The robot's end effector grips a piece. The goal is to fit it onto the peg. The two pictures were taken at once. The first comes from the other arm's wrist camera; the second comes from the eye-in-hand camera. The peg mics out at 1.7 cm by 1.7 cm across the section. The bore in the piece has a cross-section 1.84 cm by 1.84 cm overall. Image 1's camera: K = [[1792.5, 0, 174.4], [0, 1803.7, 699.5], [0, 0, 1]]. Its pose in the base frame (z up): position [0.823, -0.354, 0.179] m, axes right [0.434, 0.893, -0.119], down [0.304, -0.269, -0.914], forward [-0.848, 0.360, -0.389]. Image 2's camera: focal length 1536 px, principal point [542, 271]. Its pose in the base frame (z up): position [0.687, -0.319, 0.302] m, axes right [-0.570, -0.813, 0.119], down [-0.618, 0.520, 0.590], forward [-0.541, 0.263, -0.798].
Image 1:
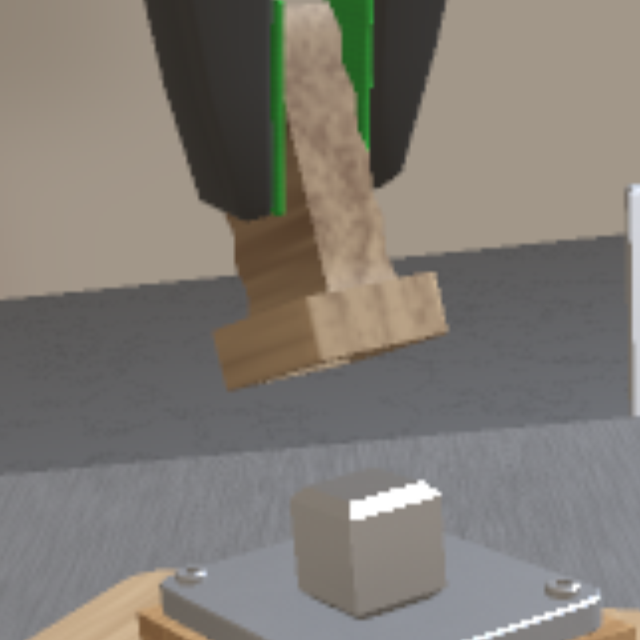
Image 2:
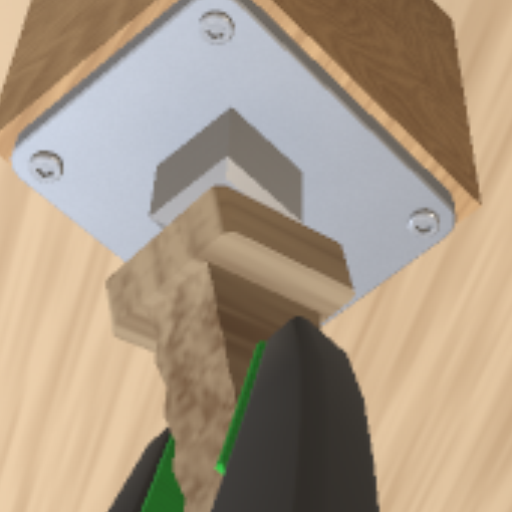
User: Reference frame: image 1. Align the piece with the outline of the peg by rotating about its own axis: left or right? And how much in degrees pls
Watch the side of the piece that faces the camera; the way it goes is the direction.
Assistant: left, 5 deg
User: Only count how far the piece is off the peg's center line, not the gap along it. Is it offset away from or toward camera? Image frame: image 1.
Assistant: Toward
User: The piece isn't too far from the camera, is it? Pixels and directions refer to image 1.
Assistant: No, it isn't.
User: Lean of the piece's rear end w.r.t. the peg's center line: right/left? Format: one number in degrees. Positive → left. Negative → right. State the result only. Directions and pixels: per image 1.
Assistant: +8
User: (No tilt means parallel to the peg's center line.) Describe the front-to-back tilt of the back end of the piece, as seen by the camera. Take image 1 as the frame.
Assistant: Leaning away from the camera
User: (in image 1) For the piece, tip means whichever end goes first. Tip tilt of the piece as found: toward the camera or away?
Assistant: As found, the tip is tilted 15° toward the camera.
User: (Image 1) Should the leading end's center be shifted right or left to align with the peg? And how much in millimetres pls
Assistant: right, 2.6 mm
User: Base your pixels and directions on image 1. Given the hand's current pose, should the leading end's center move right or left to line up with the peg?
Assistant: right
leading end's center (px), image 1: [335, 363]
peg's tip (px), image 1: [363, 484]
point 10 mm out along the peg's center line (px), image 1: [358, 421]
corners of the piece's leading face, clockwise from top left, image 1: [222, 393], [315, 364], [453, 332], [353, 362]
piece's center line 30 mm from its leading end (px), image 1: [288, 159]
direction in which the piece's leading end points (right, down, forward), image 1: [0.24, 0.96, 0.12]
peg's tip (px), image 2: [225, 227]
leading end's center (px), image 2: [225, 264]
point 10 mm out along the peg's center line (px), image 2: [222, 264]
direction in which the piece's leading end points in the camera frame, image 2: [-0.28, -0.75, 0.60]
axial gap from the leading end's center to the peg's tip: 21.1 mm
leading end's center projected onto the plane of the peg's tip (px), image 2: [232, 184]
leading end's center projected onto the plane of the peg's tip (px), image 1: [347, 500]
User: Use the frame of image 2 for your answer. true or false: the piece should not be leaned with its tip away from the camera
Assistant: false
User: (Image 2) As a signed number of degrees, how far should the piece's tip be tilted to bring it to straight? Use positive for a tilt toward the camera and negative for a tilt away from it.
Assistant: -12°
